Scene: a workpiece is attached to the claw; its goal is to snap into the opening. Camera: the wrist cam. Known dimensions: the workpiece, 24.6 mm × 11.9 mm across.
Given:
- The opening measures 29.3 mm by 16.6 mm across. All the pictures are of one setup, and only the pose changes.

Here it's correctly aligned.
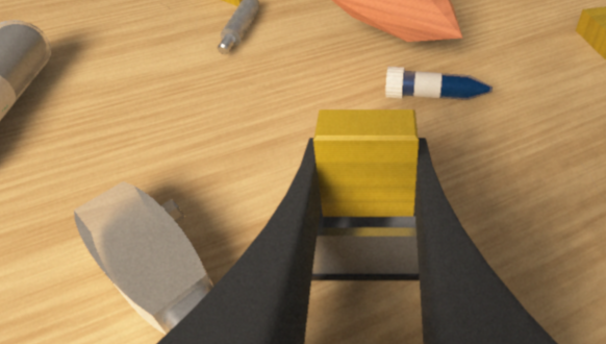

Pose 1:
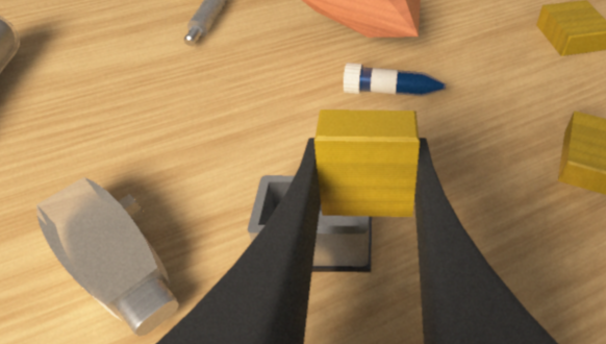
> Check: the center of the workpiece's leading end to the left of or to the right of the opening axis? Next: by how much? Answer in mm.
right, 16.4 mm
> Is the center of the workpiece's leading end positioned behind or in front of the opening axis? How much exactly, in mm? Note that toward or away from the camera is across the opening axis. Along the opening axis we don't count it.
in front, 8.5 mm
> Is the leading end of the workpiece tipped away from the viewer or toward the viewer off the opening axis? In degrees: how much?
toward, 3 degrees
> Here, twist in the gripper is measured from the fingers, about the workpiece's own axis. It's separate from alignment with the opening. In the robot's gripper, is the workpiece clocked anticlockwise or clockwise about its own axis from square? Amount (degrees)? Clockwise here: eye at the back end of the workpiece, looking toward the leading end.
0 degrees
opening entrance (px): (311, 202)
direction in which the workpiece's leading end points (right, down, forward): [-0.02, 0.77, 0.64]

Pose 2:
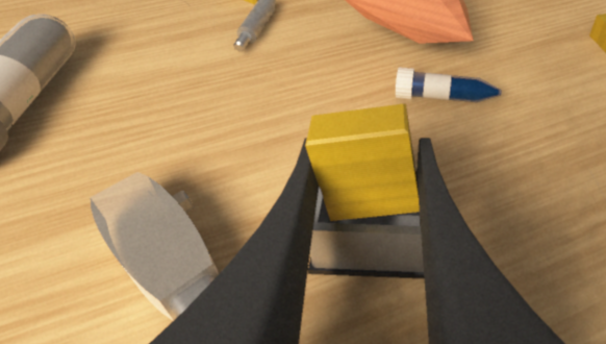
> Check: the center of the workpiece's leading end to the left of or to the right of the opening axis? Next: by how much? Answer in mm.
right, 1.1 mm
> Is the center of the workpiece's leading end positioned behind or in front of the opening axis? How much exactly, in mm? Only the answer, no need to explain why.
in front, 2.6 mm
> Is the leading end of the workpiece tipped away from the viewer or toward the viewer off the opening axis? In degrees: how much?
toward, 1 degree
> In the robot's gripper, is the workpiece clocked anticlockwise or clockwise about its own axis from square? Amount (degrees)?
0 degrees
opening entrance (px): (371, 202)
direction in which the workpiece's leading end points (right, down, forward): [0.15, 0.78, 0.61]

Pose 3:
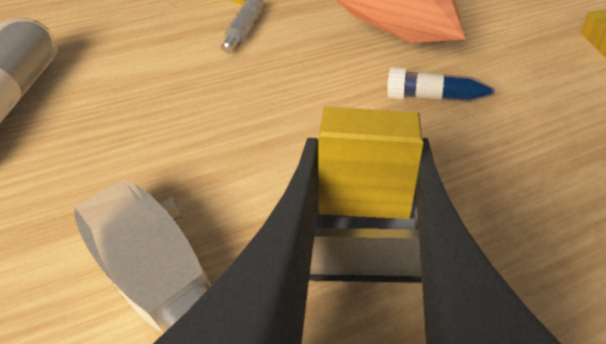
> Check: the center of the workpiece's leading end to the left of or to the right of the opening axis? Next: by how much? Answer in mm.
left, 0.4 mm
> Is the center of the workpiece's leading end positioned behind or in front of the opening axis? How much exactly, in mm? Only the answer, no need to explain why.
behind, 0.3 mm
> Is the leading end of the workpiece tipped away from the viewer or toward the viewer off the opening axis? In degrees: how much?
0 degrees
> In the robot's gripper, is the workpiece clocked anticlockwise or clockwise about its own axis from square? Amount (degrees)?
0 degrees
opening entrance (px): (366, 205)
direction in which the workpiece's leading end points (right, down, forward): [-0.08, 0.78, 0.62]

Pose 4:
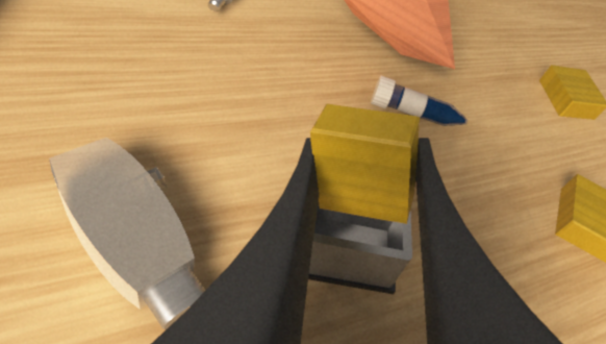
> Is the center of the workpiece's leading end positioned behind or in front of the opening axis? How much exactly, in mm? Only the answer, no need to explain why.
in front, 2.5 mm
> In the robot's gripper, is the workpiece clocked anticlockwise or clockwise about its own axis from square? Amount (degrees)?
clockwise, 13 degrees
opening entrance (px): (357, 218)
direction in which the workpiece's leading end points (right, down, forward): [0.00, 0.78, 0.63]

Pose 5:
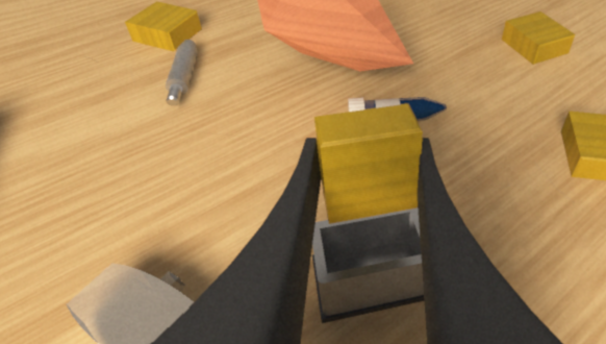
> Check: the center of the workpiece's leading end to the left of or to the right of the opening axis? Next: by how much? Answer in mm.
left, 0.3 mm
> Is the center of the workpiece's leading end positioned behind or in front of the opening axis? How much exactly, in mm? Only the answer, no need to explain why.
behind, 1.0 mm
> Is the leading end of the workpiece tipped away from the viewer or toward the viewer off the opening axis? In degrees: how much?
0 degrees
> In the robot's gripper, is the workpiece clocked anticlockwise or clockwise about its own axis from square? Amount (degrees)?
anticlockwise, 13 degrees
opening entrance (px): (371, 240)
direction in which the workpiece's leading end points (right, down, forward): [0.00, 0.78, 0.63]

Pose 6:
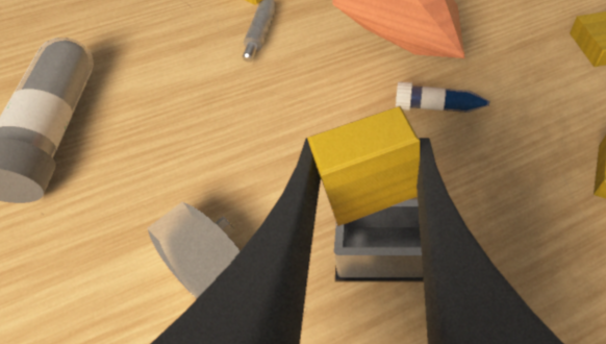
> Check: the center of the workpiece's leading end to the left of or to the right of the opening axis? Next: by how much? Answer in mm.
left, 4.0 mm
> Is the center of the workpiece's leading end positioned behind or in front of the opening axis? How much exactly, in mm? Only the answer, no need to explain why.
in front, 8.4 mm
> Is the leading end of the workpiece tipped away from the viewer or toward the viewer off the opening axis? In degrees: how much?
away, 5 degrees
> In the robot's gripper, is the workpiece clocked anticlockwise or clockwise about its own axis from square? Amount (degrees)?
anticlockwise, 21 degrees
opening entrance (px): (385, 226)
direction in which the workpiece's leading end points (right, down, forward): [0.06, 0.59, 0.80]

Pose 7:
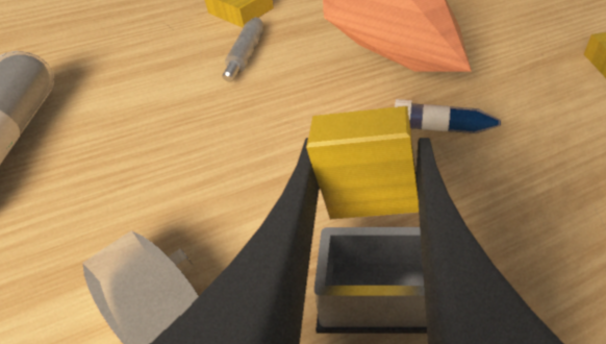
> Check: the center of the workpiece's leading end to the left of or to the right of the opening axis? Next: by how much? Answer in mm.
left, 1.1 mm
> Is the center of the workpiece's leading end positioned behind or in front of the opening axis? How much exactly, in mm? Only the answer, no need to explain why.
behind, 10.9 mm
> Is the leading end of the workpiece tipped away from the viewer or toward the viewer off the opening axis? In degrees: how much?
0 degrees
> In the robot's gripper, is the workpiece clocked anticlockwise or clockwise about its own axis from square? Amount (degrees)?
0 degrees
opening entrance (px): (379, 259)
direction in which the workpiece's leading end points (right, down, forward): [0.13, 0.76, 0.64]
